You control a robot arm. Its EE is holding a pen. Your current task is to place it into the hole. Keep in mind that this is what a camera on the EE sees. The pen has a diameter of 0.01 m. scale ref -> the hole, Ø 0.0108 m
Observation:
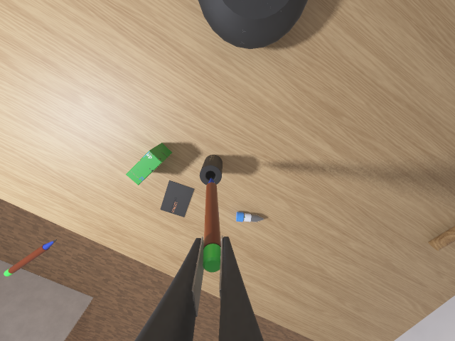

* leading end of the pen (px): [211, 177]
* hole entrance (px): [210, 175]
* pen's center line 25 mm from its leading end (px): [211, 187]
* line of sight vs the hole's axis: 21°
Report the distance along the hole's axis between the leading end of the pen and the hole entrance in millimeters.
Unclear at this size: probably 1 to 24 mm. A closer look would help.
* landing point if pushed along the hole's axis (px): [212, 173]
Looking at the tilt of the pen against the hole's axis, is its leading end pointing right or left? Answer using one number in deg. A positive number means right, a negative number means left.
-5
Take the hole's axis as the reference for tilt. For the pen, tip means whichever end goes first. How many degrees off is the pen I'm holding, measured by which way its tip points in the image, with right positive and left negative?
-5°
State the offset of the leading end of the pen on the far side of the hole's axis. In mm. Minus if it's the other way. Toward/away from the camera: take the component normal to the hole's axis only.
-2.9
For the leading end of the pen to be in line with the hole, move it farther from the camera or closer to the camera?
farther
